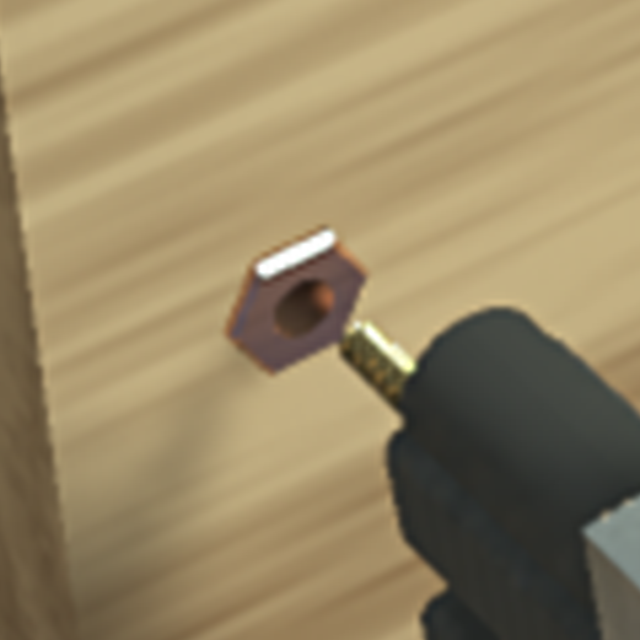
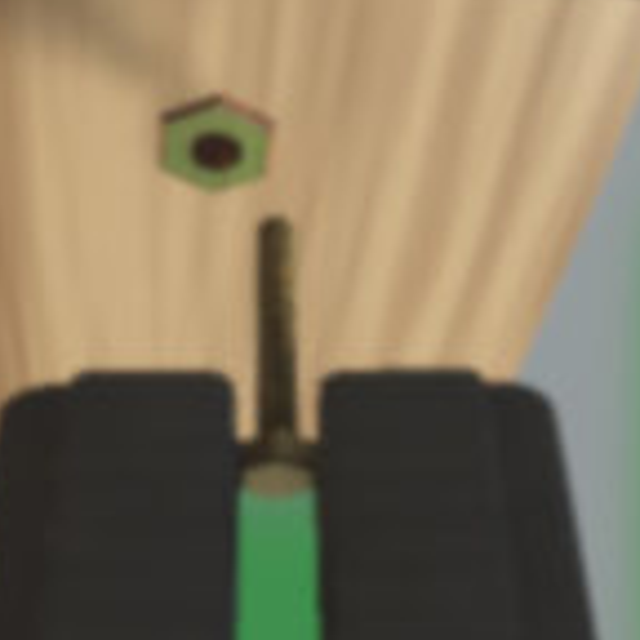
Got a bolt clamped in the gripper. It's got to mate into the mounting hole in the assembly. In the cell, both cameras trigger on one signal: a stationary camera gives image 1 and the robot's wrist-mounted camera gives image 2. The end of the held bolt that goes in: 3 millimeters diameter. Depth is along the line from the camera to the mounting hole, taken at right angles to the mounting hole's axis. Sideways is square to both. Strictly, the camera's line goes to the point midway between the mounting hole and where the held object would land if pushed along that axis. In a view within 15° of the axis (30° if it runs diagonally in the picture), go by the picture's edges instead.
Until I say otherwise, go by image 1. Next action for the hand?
Shift the bolt 0.9 mm toward the bottom of the picture and 4.9 mm further from the camera. Then slide it straight in.
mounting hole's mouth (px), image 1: (303, 308)
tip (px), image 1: (356, 340)
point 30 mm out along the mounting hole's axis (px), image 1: (564, 565)
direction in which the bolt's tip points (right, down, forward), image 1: [-0.59, -0.46, 0.67]
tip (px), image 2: (275, 227)
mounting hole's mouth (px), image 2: (215, 152)
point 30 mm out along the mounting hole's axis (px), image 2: (200, 473)
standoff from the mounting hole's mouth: 9.5 mm
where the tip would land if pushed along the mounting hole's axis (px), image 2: (275, 142)
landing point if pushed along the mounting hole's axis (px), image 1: (276, 262)
